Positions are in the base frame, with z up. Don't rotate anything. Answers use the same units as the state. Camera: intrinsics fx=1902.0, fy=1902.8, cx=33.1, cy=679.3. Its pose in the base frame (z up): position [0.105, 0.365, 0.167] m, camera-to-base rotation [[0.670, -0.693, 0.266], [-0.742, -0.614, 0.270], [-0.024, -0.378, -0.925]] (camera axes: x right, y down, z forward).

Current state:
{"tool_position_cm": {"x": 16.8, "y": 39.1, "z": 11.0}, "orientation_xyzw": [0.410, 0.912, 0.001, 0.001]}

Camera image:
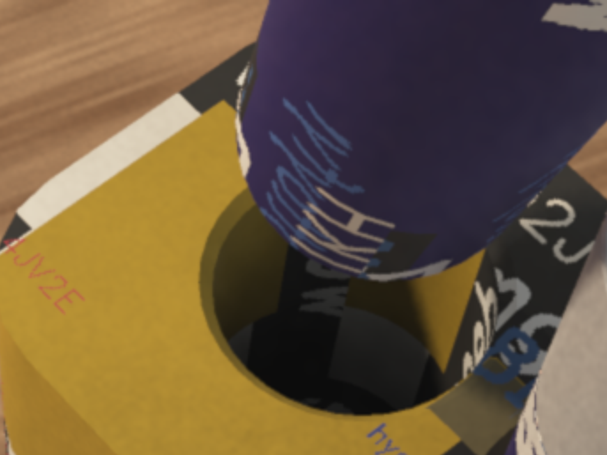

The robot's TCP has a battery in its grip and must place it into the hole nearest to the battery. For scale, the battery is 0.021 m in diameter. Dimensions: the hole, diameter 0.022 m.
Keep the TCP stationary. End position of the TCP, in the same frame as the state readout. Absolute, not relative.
{"x": 16.8, "y": 39.1, "z": 11.0}
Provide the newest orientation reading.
[0.410, 0.912, 0.001, 0.001]
